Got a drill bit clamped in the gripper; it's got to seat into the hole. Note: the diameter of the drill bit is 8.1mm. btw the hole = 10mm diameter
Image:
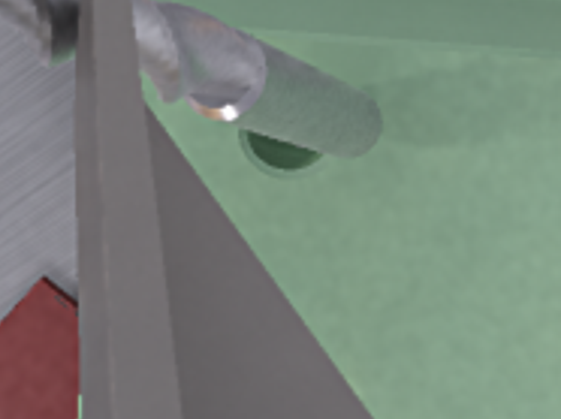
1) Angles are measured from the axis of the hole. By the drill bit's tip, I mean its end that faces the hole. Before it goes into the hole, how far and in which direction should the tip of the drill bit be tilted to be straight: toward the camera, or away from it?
29.4° toward the camera
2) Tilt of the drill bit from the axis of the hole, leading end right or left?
Right
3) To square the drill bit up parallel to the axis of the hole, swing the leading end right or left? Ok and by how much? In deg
Left, 14.0°
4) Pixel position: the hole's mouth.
(290, 131)
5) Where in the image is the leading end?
(347, 123)
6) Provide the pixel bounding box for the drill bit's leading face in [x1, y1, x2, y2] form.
[319, 94, 376, 152]
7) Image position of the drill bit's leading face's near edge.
(343, 95)
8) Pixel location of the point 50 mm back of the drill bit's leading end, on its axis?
(178, 55)
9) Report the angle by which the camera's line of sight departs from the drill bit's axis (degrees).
16.3°
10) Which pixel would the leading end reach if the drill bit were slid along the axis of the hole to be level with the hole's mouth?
(345, 116)
